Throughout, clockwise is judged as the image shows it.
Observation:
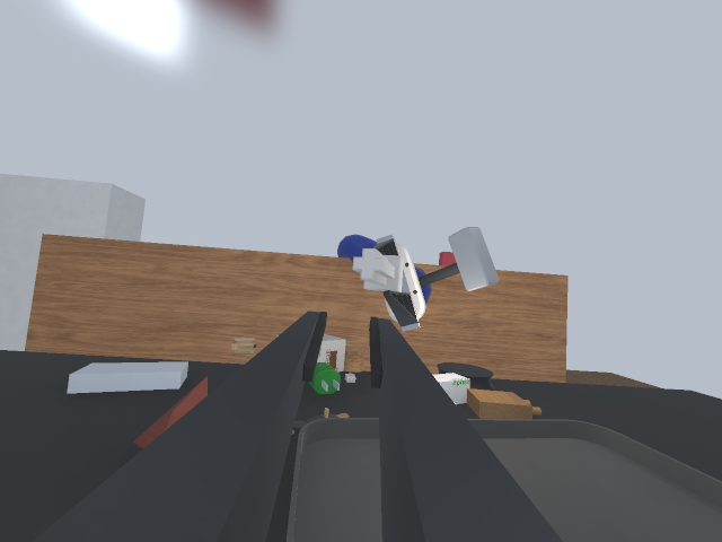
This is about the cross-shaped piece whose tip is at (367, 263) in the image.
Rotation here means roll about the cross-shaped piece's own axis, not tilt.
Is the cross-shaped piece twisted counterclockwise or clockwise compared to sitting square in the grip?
Clockwise
